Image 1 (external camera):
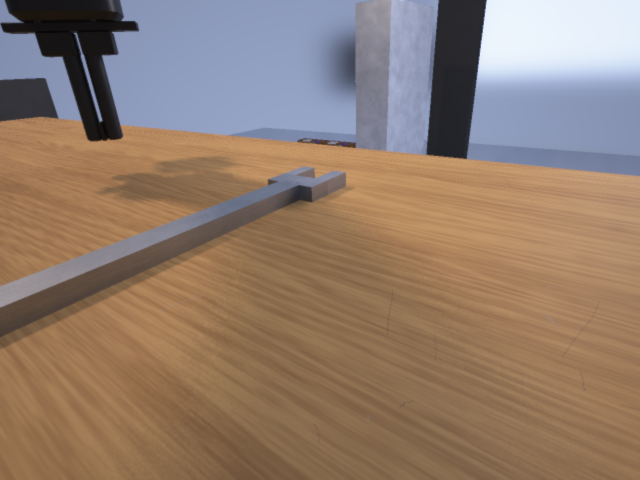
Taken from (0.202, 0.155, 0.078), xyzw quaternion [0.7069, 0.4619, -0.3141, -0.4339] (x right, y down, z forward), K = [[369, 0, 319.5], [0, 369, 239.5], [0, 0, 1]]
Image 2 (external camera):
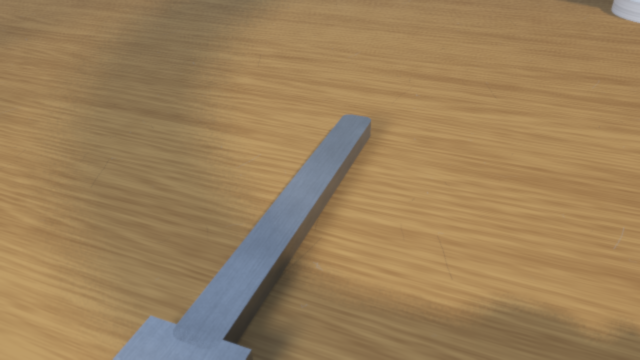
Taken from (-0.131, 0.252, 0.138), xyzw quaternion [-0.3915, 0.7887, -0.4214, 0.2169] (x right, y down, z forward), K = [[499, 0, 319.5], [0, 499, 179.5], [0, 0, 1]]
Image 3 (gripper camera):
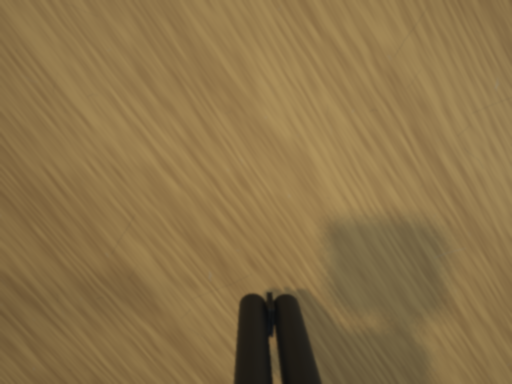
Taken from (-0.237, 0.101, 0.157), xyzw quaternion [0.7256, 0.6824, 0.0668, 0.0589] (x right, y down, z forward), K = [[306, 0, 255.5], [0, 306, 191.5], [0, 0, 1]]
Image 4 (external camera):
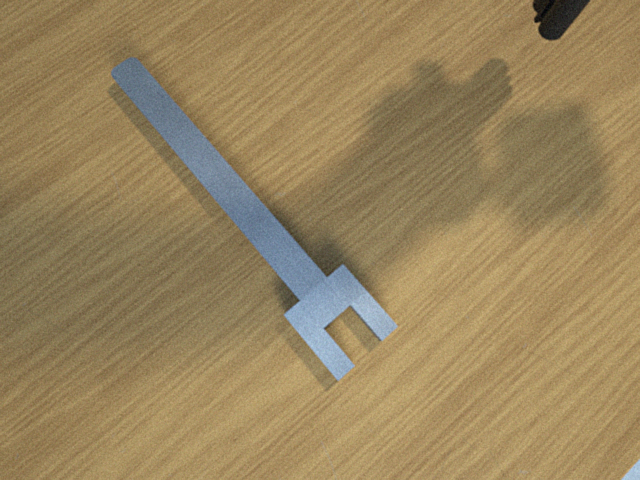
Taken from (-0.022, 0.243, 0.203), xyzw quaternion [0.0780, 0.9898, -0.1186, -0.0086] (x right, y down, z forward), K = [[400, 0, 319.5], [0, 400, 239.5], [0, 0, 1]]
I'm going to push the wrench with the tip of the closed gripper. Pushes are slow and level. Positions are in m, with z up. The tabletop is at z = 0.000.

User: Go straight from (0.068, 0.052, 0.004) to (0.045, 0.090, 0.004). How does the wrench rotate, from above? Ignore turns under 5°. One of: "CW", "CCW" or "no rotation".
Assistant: no rotation
